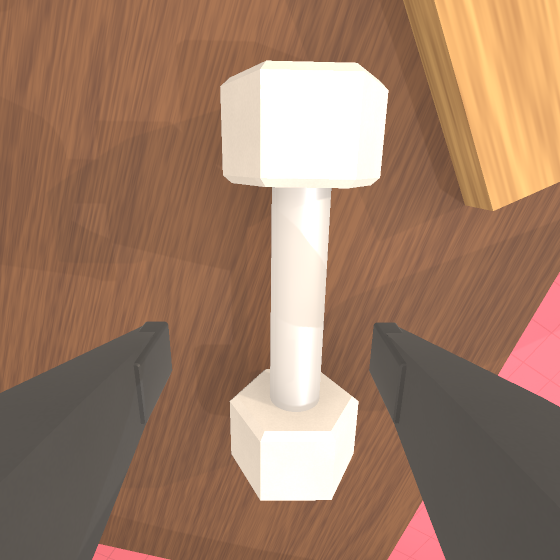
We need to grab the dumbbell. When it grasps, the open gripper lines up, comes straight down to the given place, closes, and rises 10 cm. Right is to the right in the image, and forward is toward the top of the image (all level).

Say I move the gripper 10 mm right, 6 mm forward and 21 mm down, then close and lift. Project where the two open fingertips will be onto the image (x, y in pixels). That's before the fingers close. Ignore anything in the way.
(206, 309) and (382, 310)

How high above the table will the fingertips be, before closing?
38 mm

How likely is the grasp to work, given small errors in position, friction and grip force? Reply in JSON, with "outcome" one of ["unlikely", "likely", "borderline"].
{"outcome": "unlikely"}

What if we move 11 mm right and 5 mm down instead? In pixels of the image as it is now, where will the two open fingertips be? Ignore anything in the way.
(202, 340) and (395, 341)

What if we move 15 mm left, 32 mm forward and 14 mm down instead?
(132, 254) and (328, 256)

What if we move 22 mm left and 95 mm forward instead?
(64, 51) and (322, 57)

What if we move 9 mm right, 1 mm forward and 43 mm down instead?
(212, 301) and (365, 302)

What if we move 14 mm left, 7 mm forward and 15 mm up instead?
(112, 350) and (342, 350)
